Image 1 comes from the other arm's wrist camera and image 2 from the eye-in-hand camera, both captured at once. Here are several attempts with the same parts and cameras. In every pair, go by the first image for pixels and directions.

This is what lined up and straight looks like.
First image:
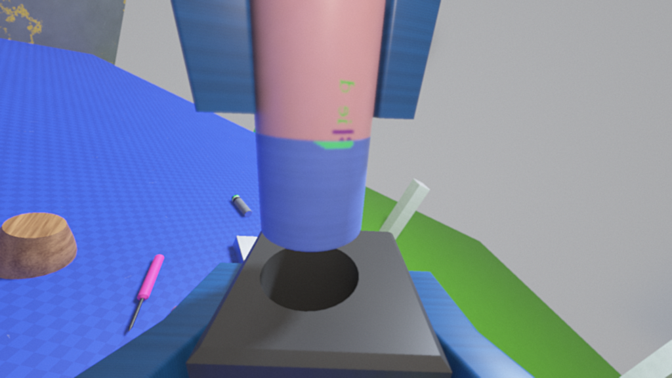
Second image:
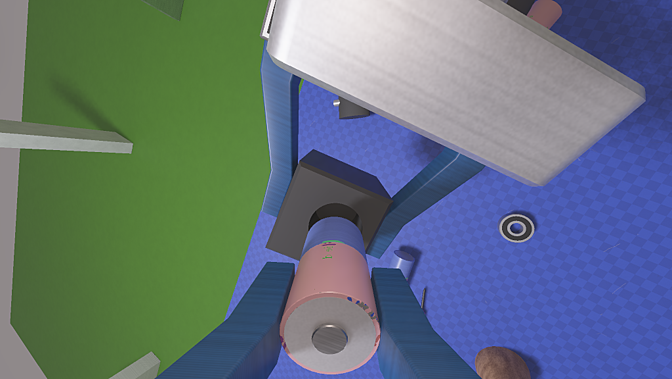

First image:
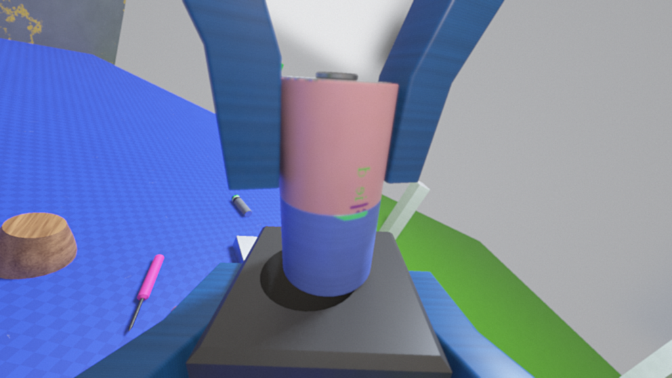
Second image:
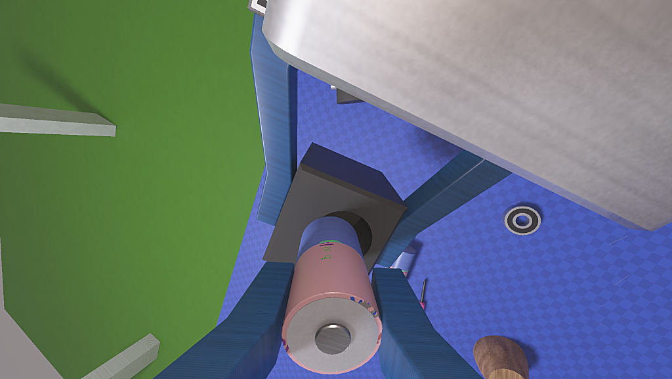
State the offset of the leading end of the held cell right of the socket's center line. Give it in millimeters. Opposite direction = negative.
+4.7
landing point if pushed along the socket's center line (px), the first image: x=326, y=264

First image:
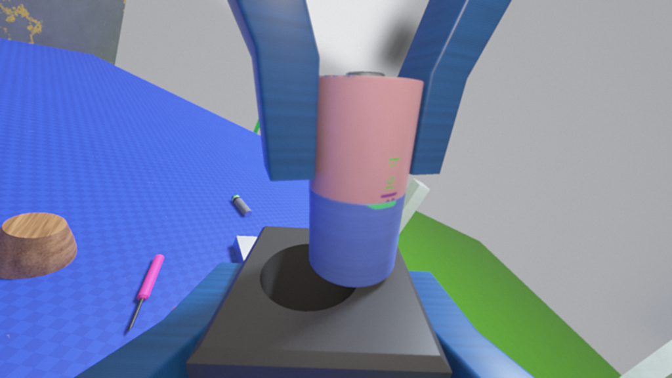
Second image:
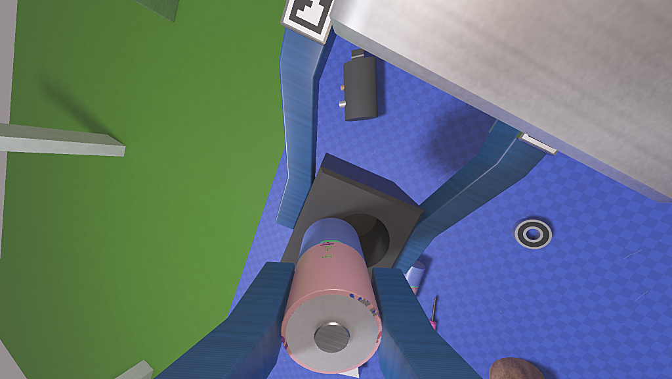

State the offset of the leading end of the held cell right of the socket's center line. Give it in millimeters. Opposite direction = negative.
+11.8
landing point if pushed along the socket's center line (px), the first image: x=350, y=261

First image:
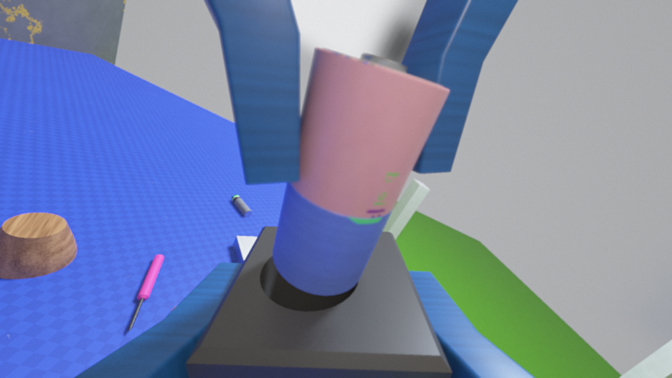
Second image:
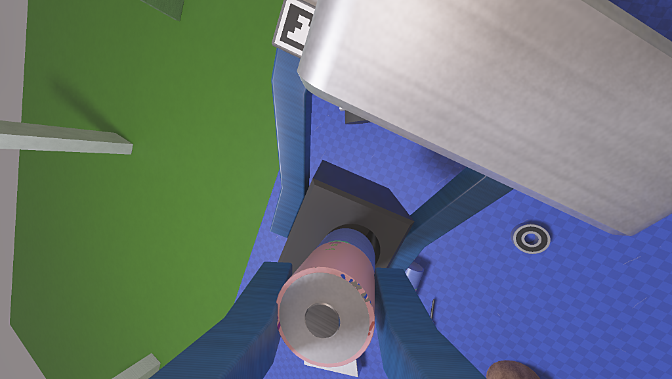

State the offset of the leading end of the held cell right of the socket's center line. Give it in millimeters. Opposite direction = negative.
+2.2
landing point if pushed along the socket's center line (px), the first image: x=318, y=269

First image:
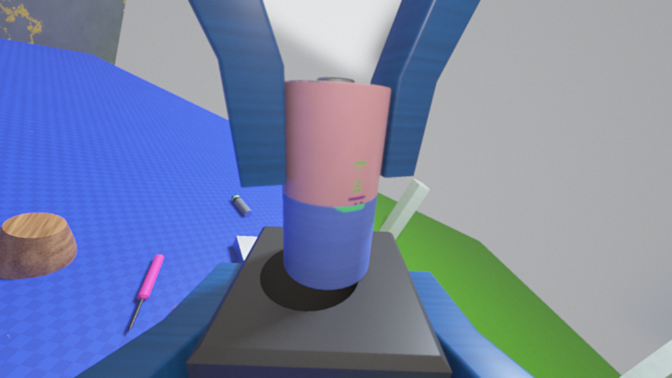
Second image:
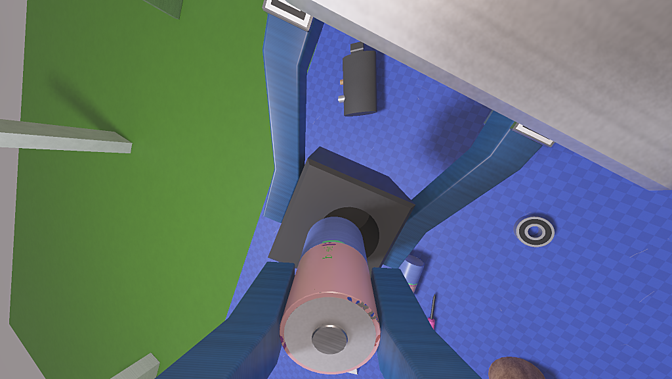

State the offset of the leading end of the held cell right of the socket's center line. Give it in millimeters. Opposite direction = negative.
+4.6
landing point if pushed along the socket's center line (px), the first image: x=326, y=259

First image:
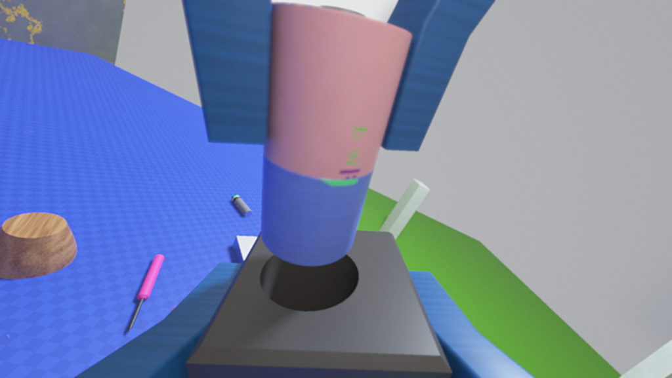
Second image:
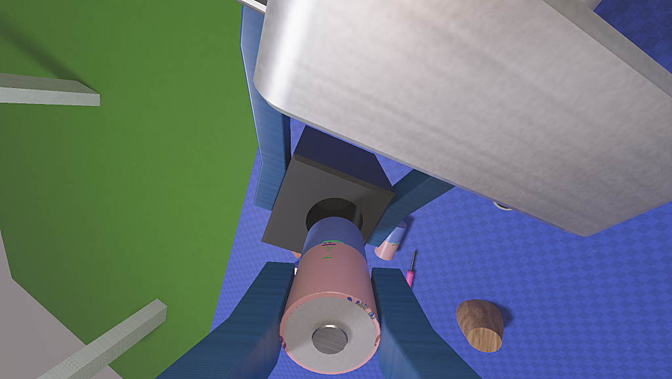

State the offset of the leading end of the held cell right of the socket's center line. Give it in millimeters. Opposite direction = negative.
-0.9
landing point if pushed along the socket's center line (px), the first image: x=307, y=264
